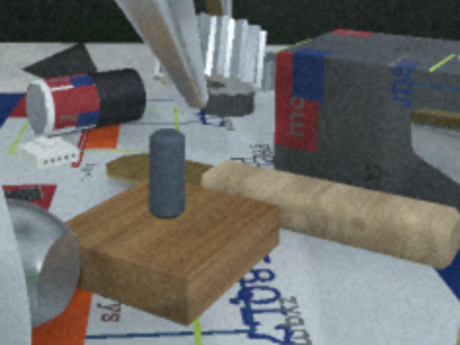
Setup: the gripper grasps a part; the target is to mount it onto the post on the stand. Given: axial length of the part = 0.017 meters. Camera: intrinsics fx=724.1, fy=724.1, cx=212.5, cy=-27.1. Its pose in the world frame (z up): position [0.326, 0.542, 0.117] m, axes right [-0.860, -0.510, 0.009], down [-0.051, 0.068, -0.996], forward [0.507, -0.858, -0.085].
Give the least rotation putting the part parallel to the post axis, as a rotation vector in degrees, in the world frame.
[-24, -8, 0]
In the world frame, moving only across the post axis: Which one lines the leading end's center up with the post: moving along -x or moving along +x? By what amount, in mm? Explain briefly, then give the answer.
Move right ≈ -11.7 mm, along [-0.84, -0.54, 0.00]
Move to the far side ≈ -7.4 mm, along [0.54, -0.84, 0.00]
x: -11.7 × -0.84 + -7.4 × 0.54 = 5.8 mm
Answer: +x, 5.8 mm
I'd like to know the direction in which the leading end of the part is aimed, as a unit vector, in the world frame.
[-0.13, 0.41, -0.90]
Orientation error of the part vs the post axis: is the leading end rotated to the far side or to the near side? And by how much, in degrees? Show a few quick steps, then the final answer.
If it were straight, the part would be seen about 76° from end-on
It's seen about 101° from end-on
Its top leans 101 - 76 = 25° to the far side, so its leading end points to the near side
Answer: Near side, 25°
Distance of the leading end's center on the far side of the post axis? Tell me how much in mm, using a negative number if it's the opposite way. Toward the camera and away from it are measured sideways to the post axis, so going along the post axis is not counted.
7.4
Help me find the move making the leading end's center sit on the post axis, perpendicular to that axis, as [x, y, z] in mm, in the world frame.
[5.9, 12.6, 0.0]
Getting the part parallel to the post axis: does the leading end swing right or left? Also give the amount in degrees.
Right, 7°
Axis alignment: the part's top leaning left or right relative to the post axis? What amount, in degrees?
Right, 7°
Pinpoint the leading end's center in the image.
(206, 83)
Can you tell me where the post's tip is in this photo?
(167, 132)
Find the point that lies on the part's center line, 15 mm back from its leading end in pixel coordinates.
(212, 36)
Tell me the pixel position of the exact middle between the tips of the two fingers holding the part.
(212, 64)
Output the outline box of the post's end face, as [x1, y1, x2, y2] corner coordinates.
[153, 128, 180, 136]
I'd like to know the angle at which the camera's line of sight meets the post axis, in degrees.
73°
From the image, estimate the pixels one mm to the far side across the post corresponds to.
1.0
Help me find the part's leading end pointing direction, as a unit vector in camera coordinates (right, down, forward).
[-0.11, 0.93, -0.34]
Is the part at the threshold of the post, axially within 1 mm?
No
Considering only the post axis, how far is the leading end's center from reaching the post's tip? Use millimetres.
12.7 mm
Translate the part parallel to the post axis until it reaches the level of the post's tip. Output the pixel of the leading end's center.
(206, 124)
